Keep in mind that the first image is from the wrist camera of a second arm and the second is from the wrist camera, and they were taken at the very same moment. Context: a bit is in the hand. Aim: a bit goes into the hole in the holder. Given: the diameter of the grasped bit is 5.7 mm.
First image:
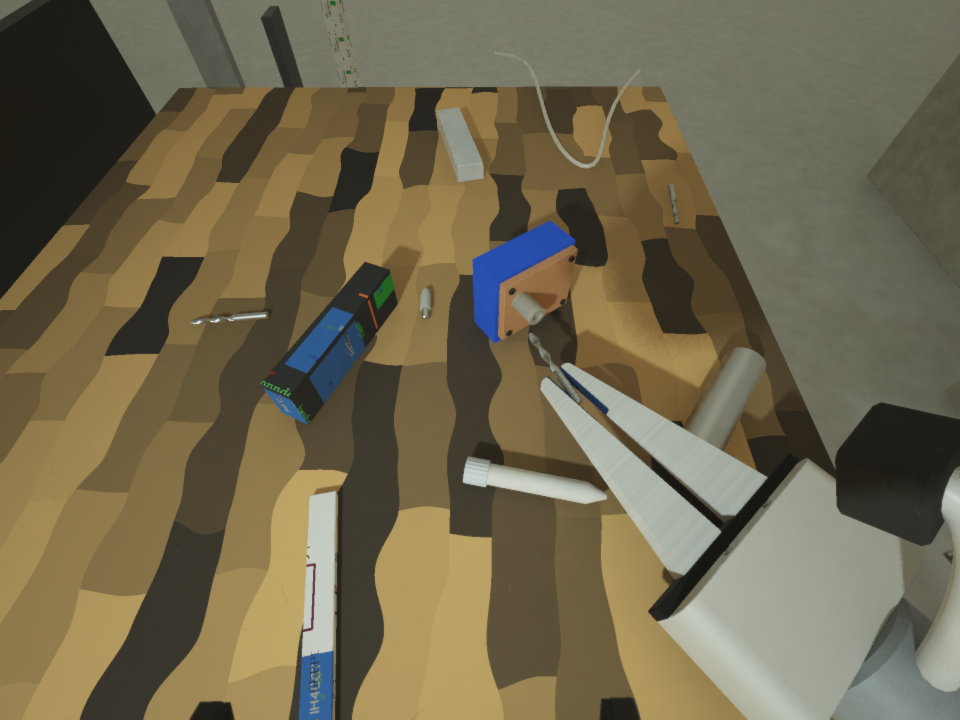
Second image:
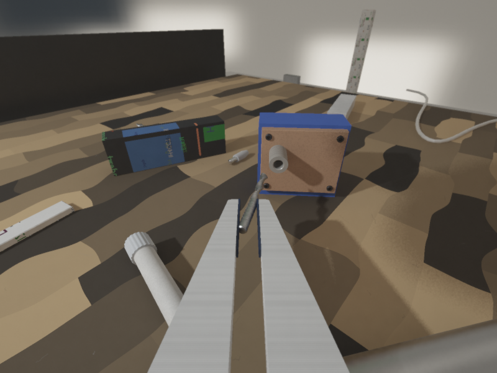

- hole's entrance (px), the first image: (537, 317)
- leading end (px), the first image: (531, 334)
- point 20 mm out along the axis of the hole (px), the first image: (556, 335)
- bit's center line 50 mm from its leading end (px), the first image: (570, 390)
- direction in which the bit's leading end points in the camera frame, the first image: [-0.43, -0.73, 0.53]
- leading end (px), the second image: (264, 175)
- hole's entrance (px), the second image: (278, 165)
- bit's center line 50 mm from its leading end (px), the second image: (246, 218)
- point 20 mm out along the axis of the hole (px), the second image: (279, 179)
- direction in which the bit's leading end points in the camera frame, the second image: [0.26, -0.53, 0.81]
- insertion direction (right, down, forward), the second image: [0.07, -0.56, 0.83]
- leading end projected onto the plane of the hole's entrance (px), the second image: (264, 171)
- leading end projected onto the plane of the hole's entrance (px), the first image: (525, 329)
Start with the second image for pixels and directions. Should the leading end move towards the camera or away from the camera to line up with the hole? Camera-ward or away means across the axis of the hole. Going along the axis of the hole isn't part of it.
towards
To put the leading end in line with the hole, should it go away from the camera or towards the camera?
towards
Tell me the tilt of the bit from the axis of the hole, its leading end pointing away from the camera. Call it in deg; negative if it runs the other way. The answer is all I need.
1
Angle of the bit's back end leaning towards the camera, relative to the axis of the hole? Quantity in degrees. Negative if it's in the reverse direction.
1
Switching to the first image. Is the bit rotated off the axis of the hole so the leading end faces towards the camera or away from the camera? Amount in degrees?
away, 6 degrees
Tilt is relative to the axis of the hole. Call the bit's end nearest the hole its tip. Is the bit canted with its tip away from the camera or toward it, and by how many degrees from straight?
Tip away from the camera, 6°
